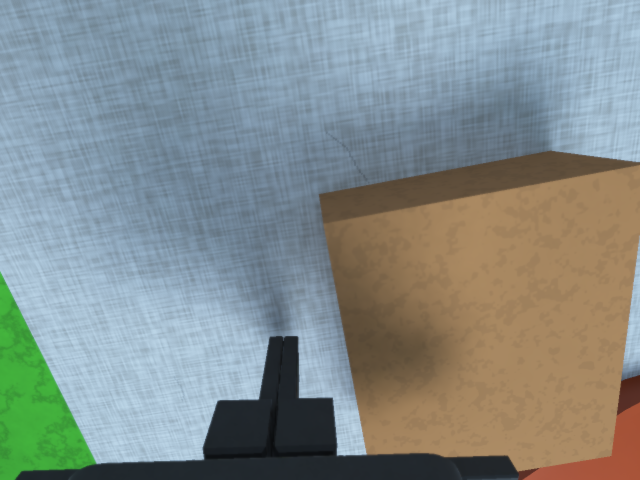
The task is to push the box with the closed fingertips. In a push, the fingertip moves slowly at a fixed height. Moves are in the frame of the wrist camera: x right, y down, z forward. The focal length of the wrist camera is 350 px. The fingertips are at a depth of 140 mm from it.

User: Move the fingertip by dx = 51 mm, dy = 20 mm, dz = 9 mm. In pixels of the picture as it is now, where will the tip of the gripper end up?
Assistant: [405, 399]

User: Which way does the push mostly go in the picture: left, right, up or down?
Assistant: right

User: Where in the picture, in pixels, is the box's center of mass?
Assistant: [462, 322]

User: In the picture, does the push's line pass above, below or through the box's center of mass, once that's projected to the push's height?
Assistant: Below it

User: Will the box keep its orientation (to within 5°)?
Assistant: No.
